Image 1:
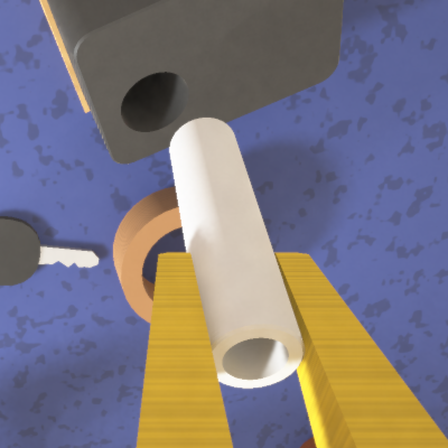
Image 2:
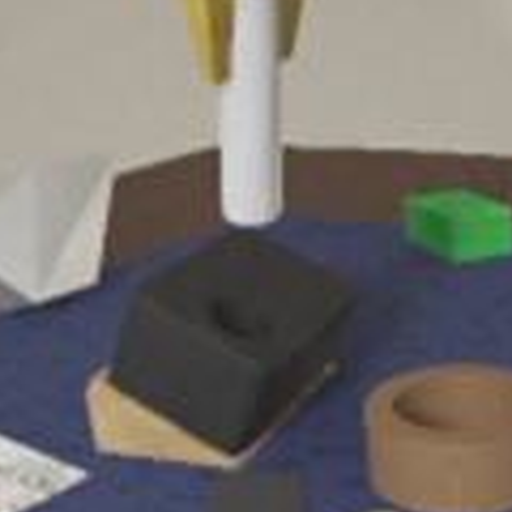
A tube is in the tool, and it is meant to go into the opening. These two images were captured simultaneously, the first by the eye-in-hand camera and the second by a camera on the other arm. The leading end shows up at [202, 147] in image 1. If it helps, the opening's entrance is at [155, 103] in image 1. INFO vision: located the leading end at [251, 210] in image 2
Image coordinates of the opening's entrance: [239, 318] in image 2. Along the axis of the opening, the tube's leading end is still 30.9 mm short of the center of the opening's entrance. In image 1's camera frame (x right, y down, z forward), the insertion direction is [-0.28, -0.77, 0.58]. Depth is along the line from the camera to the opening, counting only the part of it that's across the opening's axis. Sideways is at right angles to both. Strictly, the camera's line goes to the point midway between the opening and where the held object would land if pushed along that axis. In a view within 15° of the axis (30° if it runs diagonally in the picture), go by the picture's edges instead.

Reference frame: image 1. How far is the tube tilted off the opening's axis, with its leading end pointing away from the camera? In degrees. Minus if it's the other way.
18

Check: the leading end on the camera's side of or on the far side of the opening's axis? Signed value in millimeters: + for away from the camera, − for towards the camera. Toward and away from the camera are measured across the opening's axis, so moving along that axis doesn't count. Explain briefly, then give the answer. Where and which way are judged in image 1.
Image 1: leading end at [202, 147], opening at [155, 103]
Image 2: leading end at [251, 210], opening at [239, 318]
Let g be the gap along the axis, d the offset away from image 1's camera, and s the offset to the right in image 1
s ≈ 5.2 mm
In image 1 it looks 15.1 mm out along the axis: 0.68 g + 0.73 d - 0.02 s = 15.1
In image 2 it looks -7.7 mm across the axis (right is positive): 0.99 d + 0.1 s = -7.7
Solving: g = 31.3 mm, d = -8.3 mm
Final answer: -8.3

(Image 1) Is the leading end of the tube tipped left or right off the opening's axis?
Right

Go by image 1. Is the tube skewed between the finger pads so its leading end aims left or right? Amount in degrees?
0°
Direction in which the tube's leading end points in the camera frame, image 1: [0.00, -0.67, 0.74]
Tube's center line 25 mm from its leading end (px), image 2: [250, 130]
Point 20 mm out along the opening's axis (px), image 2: [261, 261]
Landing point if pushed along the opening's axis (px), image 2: [219, 300]
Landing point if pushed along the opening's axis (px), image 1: [160, 74]
